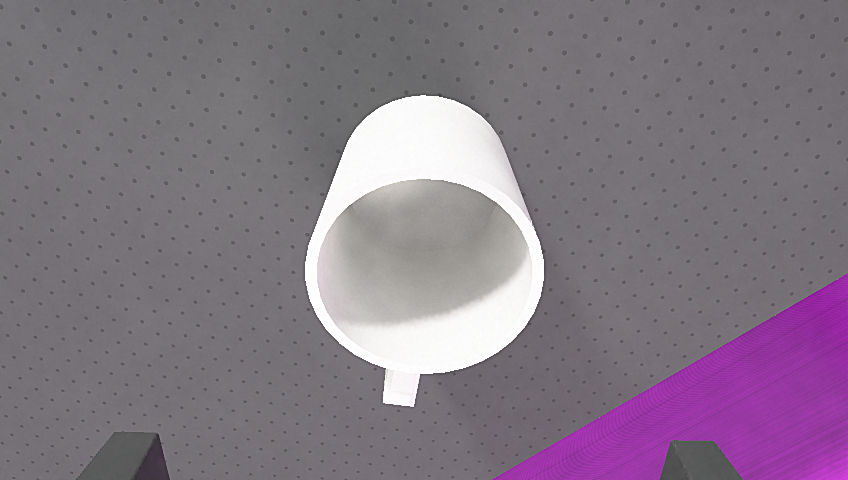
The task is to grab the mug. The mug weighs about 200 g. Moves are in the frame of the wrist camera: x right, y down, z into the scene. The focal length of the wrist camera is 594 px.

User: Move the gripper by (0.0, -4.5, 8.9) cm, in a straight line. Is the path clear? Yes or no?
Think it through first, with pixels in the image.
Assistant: Path of the gripper's tip: (414, 474) to (418, 248)
Height above the table: 16.0 cm to 6.1 cm
Nothing is in the way.
Answer: Yes
